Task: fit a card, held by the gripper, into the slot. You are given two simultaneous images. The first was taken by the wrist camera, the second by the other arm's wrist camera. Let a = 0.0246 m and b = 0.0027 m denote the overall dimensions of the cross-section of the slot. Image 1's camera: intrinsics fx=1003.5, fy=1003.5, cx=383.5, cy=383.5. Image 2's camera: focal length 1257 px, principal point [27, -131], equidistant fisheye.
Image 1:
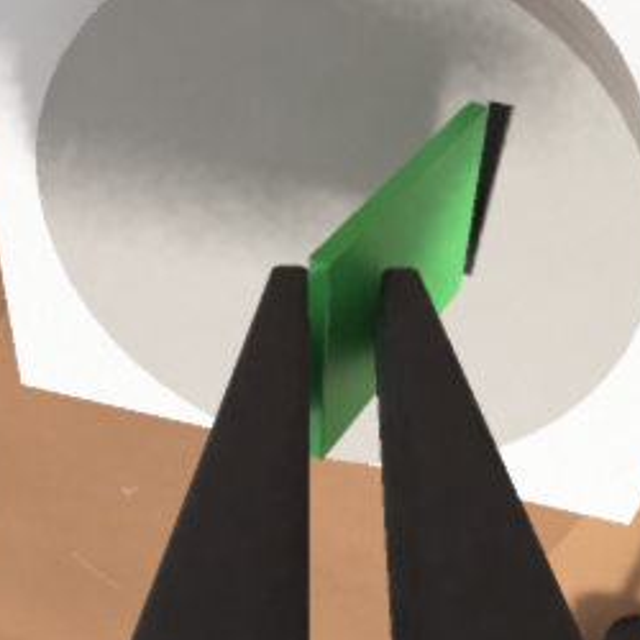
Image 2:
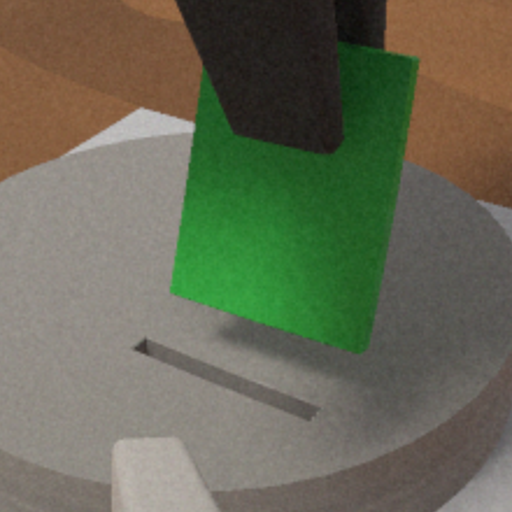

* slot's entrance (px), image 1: [479, 195]
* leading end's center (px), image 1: [465, 201]
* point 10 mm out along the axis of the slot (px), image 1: [469, 244]
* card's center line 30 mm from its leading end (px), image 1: [326, 356]
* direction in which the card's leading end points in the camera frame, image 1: [0.48, -0.59, 0.65]
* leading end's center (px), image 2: [265, 322]
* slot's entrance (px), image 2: [223, 377]
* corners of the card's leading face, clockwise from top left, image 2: [169, 293], [179, 289], [368, 350], [360, 355]
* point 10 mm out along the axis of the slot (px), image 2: [222, 307]
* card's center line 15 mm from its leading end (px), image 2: [287, 192]
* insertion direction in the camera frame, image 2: [0.09, 0.96, 0.26]
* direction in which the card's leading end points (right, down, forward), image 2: [-0.12, 0.99, 0.03]
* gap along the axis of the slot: 8.8 mm
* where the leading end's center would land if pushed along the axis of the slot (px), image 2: [265, 383]
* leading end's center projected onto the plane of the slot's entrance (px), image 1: [475, 159]
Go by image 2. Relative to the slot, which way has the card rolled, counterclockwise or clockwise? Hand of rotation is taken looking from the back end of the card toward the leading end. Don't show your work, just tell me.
counterclockwise
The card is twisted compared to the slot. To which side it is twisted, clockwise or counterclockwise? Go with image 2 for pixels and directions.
Counterclockwise
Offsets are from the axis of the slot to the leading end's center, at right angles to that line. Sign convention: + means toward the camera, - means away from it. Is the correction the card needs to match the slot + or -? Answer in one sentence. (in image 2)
The correction is -.
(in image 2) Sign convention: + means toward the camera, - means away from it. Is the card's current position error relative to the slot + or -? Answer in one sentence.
The error is +.
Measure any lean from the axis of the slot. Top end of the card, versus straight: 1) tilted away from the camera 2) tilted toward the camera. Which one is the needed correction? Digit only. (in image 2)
2
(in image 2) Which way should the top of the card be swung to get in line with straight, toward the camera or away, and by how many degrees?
Toward the camera, 15°
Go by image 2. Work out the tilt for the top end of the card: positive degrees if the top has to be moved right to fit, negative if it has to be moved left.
-10°
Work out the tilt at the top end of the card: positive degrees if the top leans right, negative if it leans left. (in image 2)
+10°
